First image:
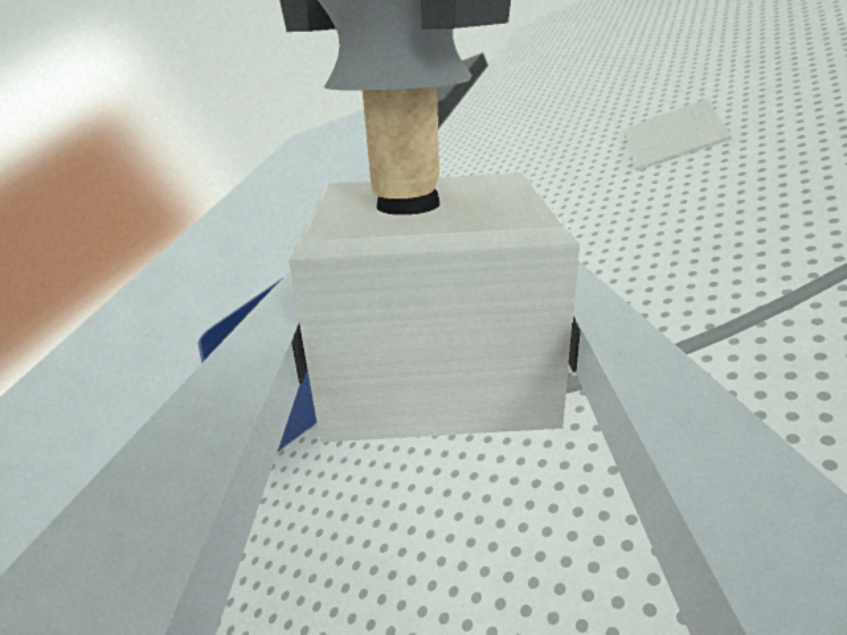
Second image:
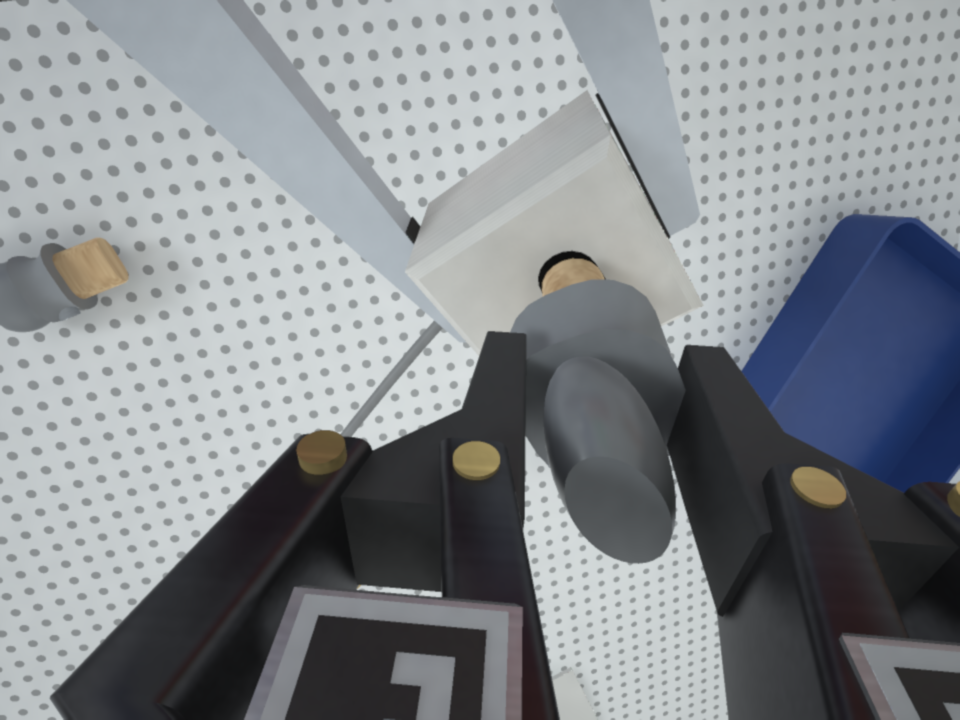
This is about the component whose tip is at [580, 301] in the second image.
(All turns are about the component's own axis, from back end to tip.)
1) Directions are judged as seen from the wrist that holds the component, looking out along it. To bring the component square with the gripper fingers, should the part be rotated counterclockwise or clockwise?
Clockwise
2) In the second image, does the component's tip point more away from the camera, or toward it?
Away
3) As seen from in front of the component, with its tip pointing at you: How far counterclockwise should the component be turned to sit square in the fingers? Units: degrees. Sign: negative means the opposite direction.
+29
